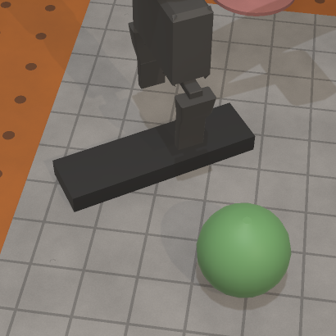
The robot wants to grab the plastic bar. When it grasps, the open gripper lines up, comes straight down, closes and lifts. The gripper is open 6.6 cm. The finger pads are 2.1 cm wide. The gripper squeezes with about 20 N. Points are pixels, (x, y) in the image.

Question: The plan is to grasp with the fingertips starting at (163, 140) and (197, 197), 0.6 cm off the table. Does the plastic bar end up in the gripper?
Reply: No.
